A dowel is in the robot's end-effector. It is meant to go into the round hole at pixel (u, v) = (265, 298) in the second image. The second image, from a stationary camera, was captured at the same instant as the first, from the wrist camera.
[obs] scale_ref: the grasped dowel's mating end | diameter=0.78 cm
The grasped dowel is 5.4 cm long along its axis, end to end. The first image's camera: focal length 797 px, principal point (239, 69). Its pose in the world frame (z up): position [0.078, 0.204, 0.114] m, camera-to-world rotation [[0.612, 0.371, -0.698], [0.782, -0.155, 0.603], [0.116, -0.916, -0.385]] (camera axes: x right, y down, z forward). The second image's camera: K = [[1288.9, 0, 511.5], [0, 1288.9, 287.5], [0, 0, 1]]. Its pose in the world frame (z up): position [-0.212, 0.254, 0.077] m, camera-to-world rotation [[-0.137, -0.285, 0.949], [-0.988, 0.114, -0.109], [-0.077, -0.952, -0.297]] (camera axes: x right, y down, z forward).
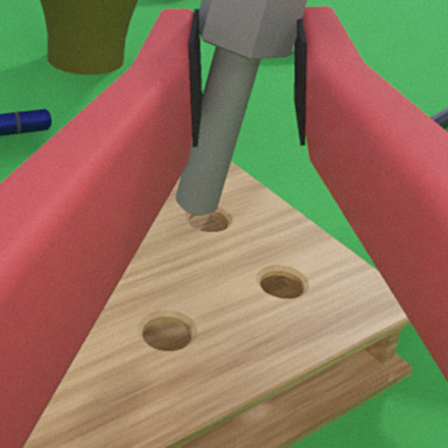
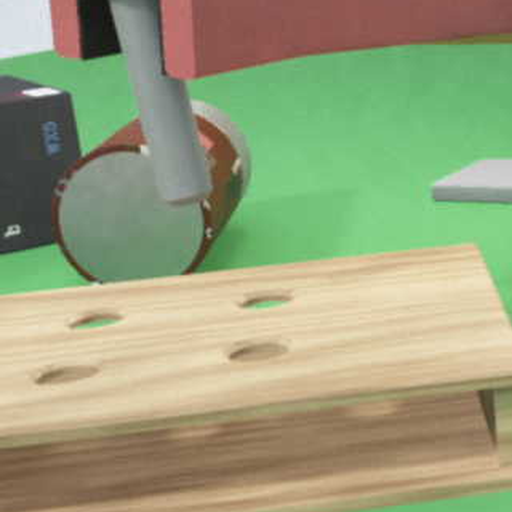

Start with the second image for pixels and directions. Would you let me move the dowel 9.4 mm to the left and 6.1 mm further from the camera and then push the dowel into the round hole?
Not yet. That move goes the wrong way. Tilt the dowel's top 5° to the right and 6° nearer to the camera, pivoting on its tip. Shift the dowel 9.4 mm to the right and 6.1 mm further from the camera. Then guide it straight in.
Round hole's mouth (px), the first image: (167, 329)
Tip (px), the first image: (195, 207)
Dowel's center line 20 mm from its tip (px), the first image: (222, 109)
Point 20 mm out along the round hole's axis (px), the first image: (177, 234)
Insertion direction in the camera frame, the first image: [-0.12, 0.92, 0.39]
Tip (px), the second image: (189, 202)
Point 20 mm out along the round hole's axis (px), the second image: (248, 177)
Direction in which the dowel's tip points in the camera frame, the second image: [0.19, 0.96, 0.22]
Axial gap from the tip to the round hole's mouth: 18.5 mm
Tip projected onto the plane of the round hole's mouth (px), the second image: (207, 318)
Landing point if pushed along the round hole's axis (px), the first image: (185, 290)
